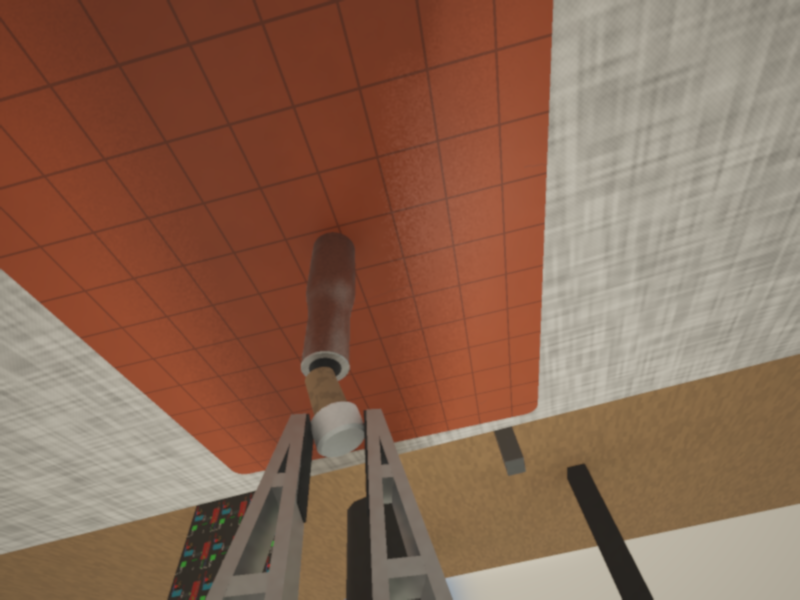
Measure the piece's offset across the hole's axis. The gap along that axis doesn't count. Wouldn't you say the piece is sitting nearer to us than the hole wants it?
Yes
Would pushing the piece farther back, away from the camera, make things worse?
No
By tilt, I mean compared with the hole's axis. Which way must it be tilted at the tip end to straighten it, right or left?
right
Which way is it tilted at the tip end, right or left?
left
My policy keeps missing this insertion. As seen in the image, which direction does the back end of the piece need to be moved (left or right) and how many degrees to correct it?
Left, 19 degrees
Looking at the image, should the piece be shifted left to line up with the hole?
No
